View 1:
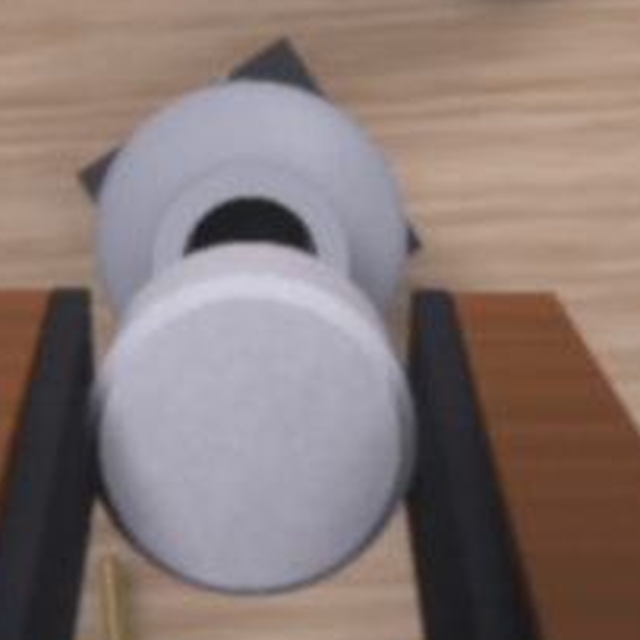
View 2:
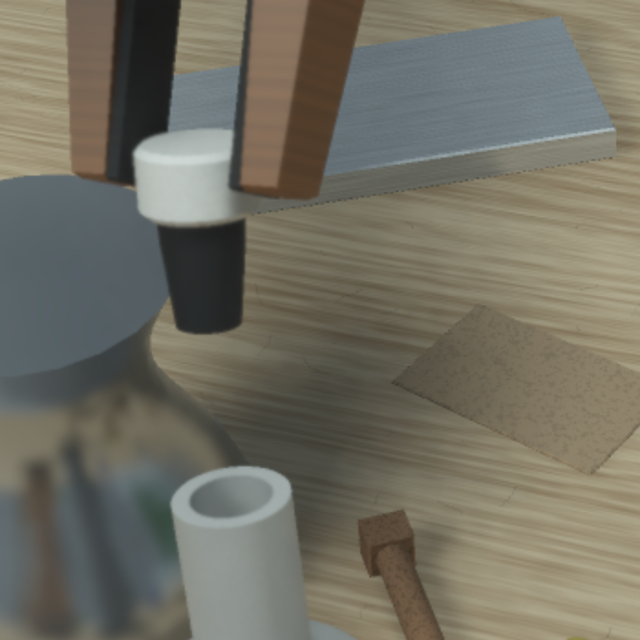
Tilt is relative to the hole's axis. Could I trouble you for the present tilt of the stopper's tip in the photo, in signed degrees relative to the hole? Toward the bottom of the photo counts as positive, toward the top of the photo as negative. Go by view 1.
-7°
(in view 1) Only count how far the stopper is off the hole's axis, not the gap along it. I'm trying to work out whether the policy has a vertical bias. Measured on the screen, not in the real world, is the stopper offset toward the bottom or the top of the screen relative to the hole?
Bottom
